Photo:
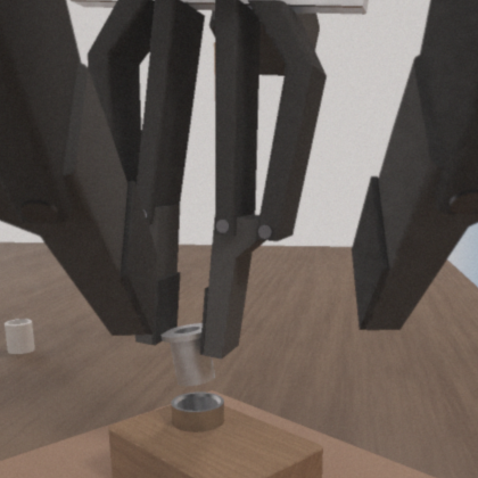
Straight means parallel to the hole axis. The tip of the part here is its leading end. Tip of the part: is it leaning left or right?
Right.
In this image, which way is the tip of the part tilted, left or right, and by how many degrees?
Right, 8.5 degrees
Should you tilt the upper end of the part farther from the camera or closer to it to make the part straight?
closer
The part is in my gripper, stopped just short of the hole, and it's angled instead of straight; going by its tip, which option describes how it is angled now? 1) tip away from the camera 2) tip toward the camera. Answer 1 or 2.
2
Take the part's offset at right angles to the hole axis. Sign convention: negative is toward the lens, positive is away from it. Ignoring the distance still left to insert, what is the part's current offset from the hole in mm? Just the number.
2
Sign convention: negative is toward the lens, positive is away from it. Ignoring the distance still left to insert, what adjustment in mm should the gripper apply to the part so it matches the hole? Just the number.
-2
